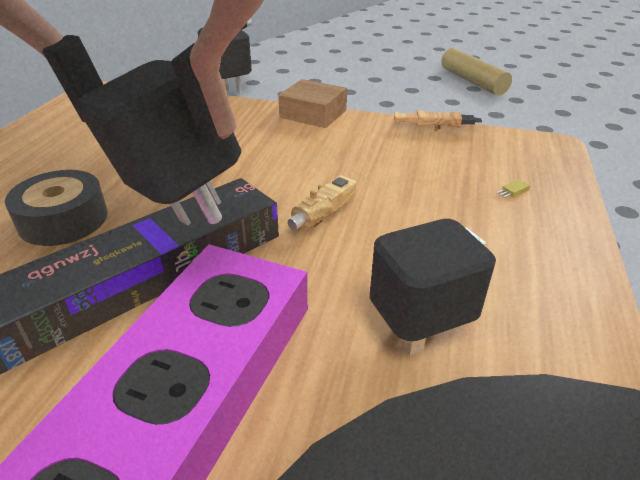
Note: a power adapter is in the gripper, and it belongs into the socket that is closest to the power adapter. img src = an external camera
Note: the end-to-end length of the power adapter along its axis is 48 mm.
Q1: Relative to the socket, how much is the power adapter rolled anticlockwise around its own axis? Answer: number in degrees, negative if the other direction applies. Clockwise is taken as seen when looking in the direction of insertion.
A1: -26.6
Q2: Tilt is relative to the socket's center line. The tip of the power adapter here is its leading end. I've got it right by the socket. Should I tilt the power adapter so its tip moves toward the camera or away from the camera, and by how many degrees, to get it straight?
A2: Tip away from the camera, 5.6°
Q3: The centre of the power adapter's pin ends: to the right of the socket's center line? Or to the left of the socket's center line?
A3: left
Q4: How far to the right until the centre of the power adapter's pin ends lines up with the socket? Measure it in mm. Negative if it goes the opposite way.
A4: 3
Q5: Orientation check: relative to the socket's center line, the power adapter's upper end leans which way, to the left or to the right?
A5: left
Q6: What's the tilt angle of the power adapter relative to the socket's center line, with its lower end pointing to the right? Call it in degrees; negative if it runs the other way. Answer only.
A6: 17.2
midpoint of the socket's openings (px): (229, 298)
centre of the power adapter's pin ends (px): (207, 216)
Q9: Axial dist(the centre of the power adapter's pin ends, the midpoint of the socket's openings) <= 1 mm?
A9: no
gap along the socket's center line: 39 mm
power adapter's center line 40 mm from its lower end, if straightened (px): (189, 103)
